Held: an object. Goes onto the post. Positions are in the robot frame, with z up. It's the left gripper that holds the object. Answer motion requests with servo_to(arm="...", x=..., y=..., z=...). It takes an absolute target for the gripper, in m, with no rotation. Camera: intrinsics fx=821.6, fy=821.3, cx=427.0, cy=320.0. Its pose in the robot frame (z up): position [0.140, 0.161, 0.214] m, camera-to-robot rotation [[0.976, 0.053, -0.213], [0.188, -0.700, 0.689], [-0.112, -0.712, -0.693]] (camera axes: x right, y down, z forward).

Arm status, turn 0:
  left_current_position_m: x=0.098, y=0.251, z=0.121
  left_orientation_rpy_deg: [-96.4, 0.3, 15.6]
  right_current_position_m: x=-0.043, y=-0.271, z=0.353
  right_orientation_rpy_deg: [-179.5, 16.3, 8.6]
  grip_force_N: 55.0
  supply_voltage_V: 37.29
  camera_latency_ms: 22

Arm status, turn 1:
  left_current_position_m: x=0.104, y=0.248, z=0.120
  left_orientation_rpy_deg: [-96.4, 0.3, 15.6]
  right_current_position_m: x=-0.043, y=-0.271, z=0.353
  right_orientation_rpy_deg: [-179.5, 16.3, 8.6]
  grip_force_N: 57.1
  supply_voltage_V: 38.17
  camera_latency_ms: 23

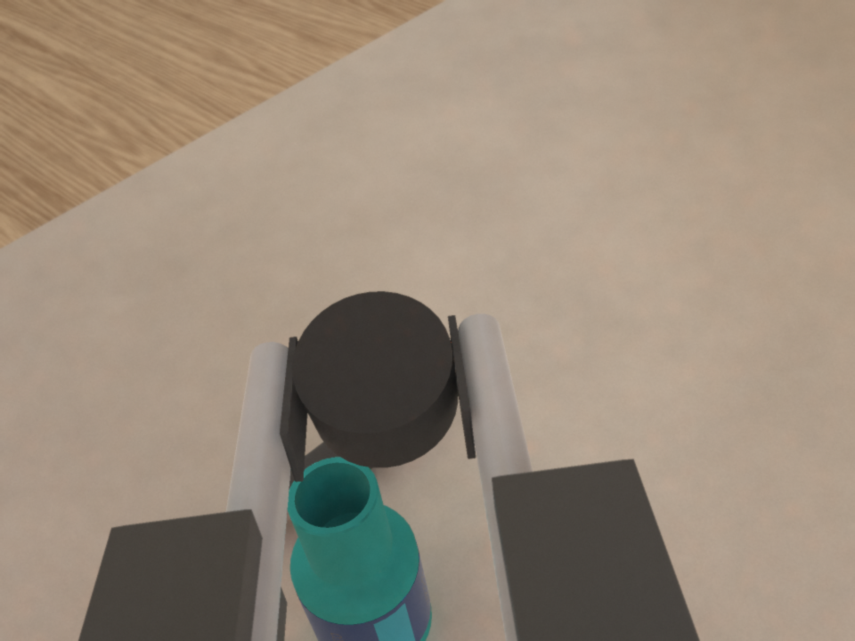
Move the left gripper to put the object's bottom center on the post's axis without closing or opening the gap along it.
servo_to(arm="left", x=0.087, y=0.251, z=0.120)

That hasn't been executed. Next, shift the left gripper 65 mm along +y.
servo_to(arm="left", x=0.104, y=0.313, z=0.120)
